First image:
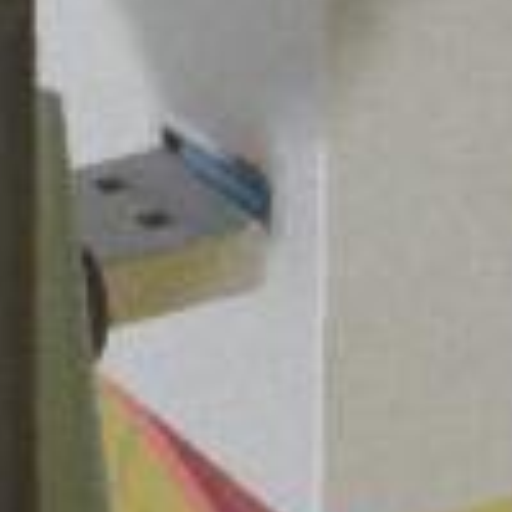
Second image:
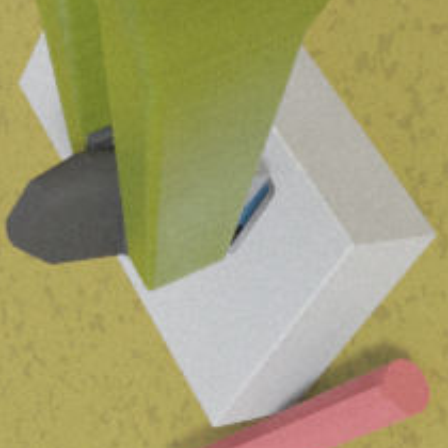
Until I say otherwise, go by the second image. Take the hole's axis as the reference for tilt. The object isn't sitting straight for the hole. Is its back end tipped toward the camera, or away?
Toward
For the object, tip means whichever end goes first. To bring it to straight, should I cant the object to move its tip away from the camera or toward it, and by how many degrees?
Tip toward the camera, 2.0°
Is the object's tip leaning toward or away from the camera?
It's leaning away from the camera.
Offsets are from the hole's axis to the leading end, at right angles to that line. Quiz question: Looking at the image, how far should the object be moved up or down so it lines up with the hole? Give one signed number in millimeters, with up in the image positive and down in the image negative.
-2.3 mm
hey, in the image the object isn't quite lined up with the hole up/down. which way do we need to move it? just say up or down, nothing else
down
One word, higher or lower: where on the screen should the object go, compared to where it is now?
lower
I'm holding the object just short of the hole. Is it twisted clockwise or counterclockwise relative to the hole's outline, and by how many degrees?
Clockwise, 3.4 degrees.
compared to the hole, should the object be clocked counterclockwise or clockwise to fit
counterclockwise
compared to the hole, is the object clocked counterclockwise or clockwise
clockwise
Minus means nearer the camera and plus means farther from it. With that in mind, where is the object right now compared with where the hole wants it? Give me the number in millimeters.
-2.7 mm
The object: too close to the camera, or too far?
Too close
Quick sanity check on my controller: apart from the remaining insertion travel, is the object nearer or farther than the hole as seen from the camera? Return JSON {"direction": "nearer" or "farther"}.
{"direction": "nearer"}
